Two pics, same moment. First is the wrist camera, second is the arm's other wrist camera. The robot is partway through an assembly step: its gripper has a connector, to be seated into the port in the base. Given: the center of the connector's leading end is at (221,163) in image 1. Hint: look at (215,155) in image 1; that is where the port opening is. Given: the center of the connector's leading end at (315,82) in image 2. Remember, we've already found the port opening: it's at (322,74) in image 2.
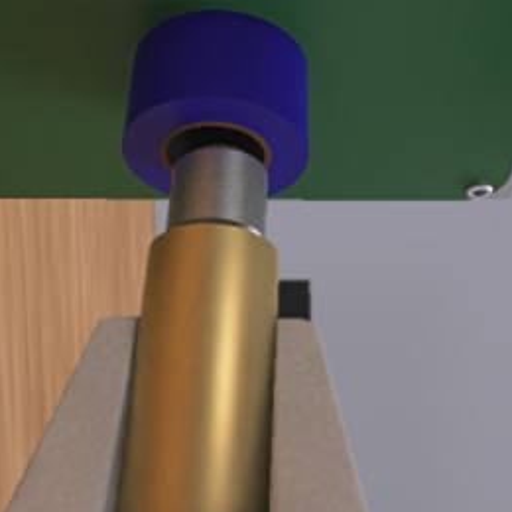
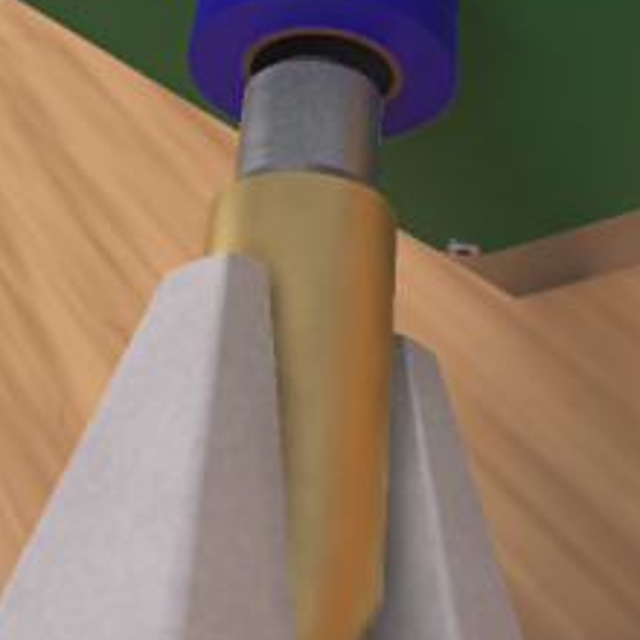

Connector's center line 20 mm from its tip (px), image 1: (210,300)
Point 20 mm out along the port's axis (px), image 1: (206,289)
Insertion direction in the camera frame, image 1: [0.00, -0.81, 0.59]
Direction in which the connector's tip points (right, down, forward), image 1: [0.02, -0.81, 0.58]
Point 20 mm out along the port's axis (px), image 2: (301,270)
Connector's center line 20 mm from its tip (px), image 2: (298,282)
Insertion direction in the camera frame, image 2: [0.04, -0.81, 0.58]
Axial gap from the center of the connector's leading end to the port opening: 1.3 mm
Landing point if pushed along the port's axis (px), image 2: (316,70)
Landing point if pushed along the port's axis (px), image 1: (221,155)
